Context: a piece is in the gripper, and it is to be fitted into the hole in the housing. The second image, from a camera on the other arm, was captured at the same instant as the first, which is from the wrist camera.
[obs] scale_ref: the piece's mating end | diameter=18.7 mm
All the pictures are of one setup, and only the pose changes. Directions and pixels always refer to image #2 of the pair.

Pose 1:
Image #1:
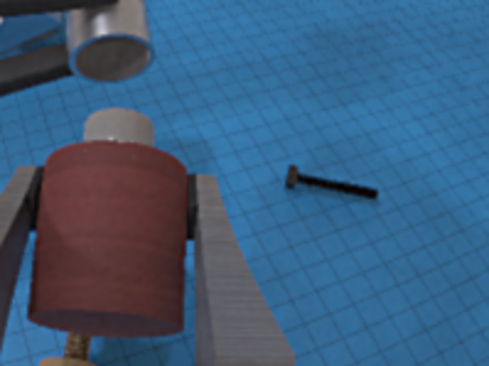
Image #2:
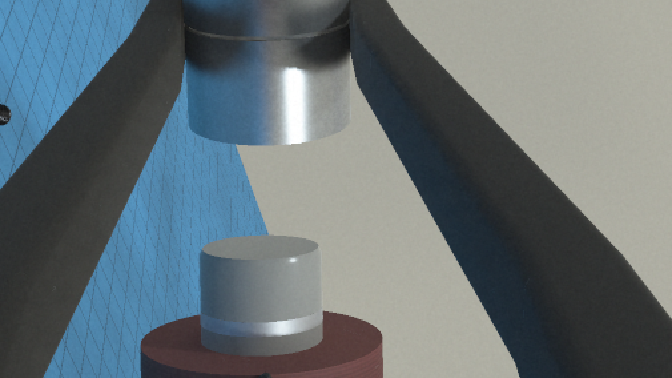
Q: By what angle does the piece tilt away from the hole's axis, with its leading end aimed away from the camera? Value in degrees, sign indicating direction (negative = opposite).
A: 11
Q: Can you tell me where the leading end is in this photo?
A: [260, 246]
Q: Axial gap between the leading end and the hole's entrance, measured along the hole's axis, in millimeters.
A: 20 mm

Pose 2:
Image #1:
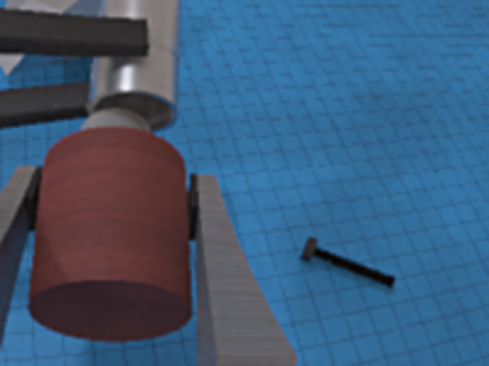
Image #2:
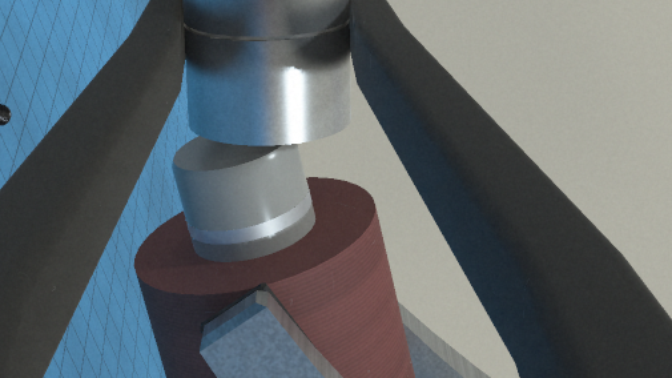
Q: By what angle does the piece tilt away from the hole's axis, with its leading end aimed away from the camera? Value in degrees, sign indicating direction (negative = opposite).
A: -2
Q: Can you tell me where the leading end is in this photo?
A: [232, 144]
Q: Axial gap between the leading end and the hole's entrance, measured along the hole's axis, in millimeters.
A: 2 mm

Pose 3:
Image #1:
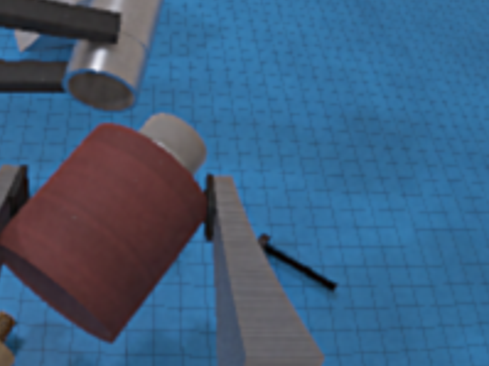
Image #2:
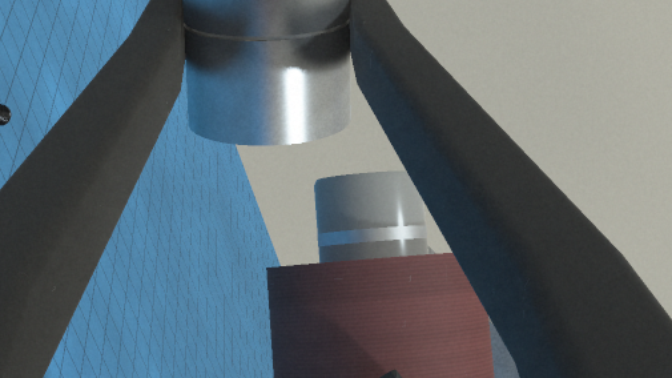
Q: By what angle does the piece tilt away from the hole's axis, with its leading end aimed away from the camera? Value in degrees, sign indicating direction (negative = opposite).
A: 24
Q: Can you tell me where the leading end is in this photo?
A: [367, 176]
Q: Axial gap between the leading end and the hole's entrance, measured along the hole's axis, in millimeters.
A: 19 mm

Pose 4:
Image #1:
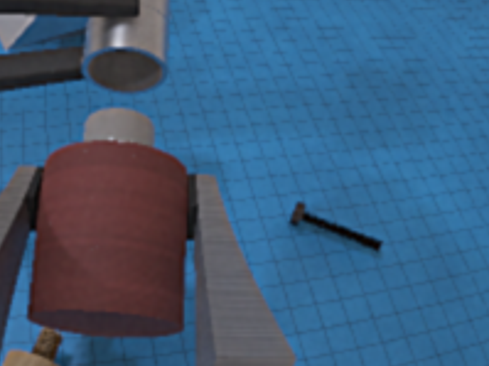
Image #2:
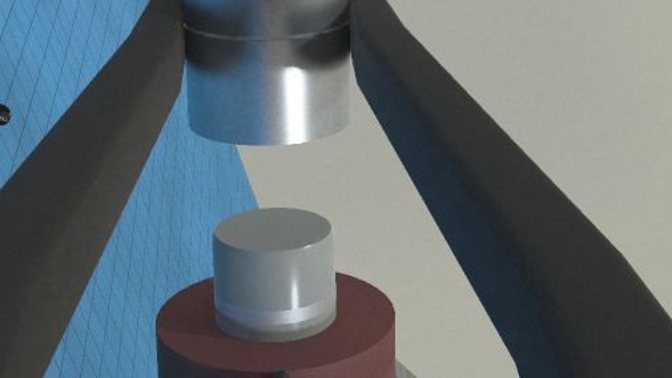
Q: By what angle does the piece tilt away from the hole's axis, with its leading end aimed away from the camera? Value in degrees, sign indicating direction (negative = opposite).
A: 0
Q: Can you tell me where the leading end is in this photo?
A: [273, 228]
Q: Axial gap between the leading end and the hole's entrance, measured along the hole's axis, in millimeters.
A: 17 mm

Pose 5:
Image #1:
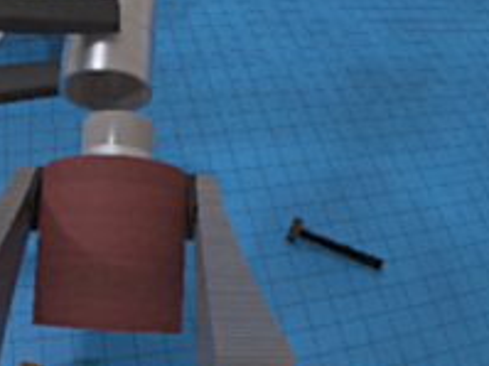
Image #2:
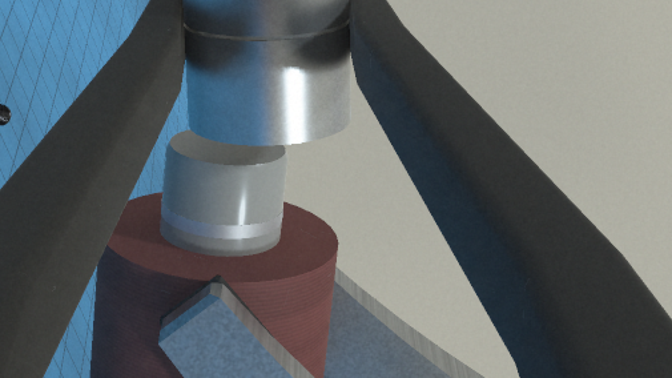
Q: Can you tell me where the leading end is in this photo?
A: [227, 145]
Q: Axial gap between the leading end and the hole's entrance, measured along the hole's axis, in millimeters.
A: 5 mm
